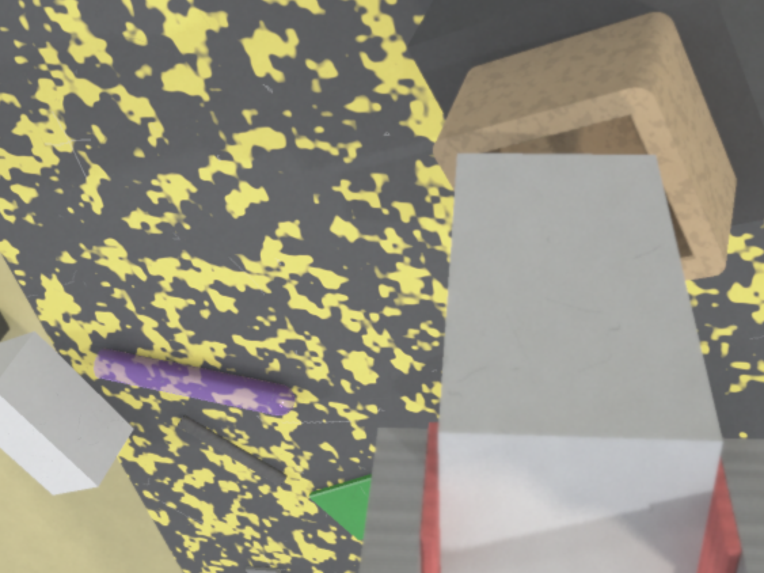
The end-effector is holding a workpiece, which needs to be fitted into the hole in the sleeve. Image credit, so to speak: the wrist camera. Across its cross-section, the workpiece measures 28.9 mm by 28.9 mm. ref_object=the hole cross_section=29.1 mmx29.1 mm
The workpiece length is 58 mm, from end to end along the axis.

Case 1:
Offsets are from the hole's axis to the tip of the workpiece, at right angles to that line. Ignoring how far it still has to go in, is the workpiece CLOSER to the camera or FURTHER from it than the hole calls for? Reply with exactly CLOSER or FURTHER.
CLOSER
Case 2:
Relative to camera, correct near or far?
Far
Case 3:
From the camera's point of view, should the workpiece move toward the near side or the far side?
Toward the far side.
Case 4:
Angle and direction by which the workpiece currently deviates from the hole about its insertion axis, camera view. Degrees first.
25.8° clockwise
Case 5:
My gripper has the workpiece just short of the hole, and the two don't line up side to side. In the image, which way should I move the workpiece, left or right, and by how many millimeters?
Right, 2.9 mm
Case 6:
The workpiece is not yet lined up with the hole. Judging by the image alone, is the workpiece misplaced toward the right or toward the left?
Toward the left
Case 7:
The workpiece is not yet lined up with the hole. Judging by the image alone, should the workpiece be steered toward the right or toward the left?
Toward the right
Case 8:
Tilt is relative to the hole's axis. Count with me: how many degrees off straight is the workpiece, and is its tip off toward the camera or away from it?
9.5 degrees, away from the camera.
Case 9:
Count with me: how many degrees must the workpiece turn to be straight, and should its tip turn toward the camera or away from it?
9.5 degrees, toward the camera.
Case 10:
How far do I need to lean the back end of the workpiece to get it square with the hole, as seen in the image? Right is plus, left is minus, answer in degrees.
-11.7°
